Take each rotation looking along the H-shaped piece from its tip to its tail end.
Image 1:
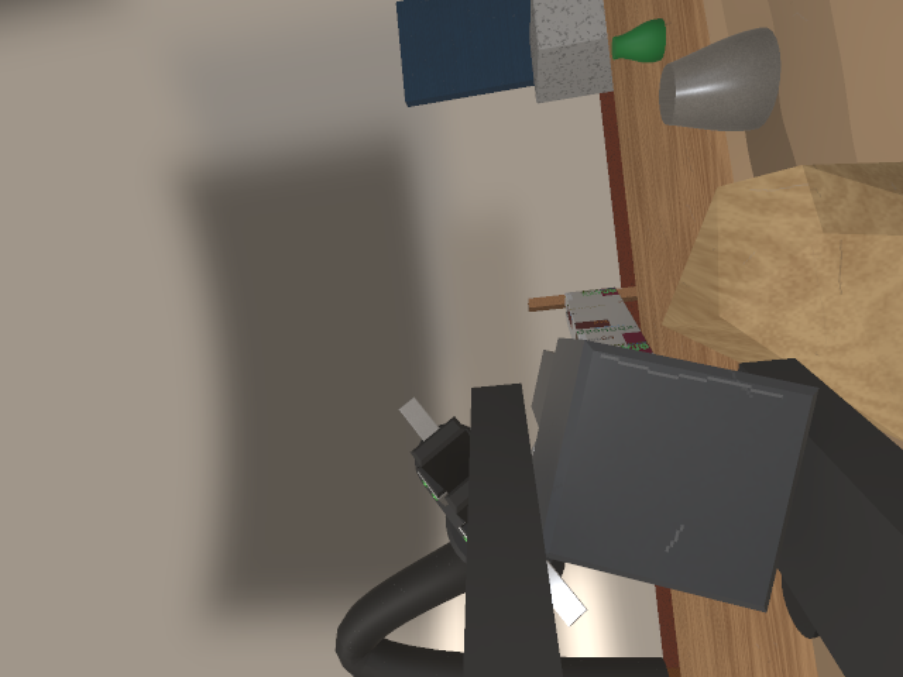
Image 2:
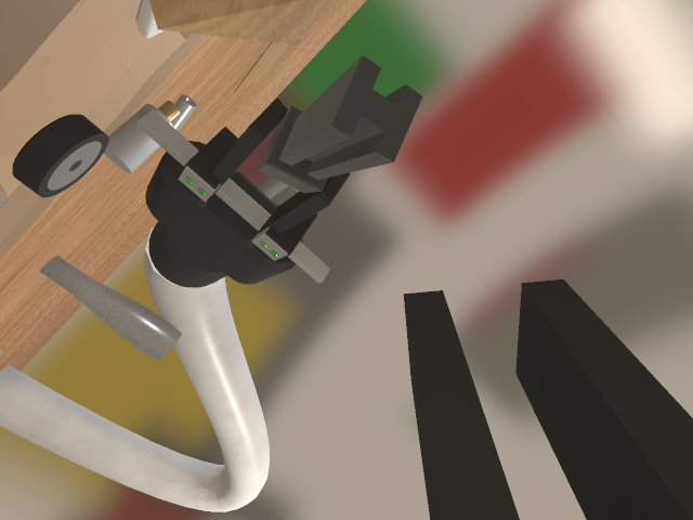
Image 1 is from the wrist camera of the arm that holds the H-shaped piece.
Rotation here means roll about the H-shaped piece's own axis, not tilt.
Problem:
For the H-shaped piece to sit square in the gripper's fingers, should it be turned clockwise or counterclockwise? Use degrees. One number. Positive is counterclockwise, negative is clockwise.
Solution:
-18
